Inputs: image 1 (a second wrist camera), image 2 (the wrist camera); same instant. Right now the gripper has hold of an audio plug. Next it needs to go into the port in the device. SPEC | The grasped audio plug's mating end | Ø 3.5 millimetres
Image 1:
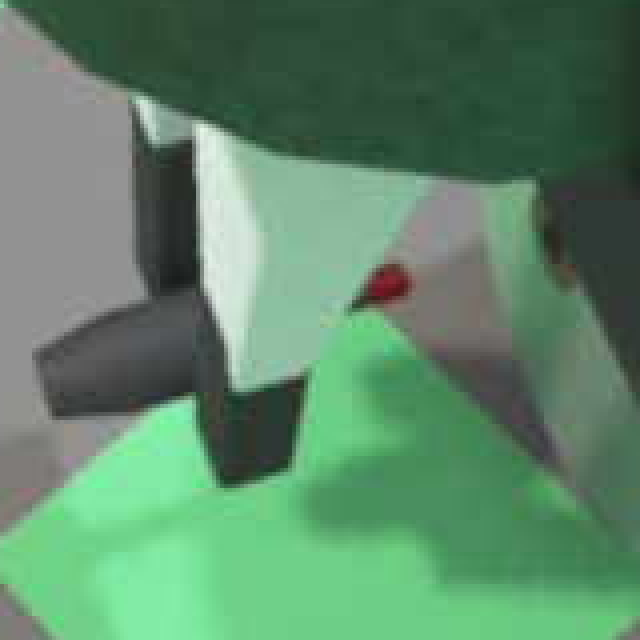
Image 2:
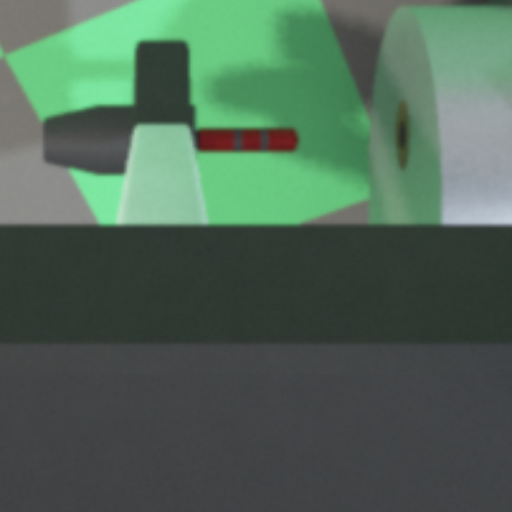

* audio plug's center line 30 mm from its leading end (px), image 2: [79, 140]
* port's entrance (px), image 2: [402, 135]
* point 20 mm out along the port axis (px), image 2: [258, 135]
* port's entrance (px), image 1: [552, 241]
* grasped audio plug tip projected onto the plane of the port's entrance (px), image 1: [555, 232]
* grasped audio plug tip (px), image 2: [297, 140]
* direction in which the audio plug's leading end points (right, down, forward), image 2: [1.00, 0.00, 0.00]
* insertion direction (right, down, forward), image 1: [0.95, -0.29, 0.13]
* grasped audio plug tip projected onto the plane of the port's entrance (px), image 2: [404, 140]
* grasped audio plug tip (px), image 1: [406, 277]
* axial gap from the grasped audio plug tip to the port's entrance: 14.7 mm
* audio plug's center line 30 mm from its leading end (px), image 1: [92, 371]
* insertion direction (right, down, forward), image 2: [1.00, 0.00, 0.00]
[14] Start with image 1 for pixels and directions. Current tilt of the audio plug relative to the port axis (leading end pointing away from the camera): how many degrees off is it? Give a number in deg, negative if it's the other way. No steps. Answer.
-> 0
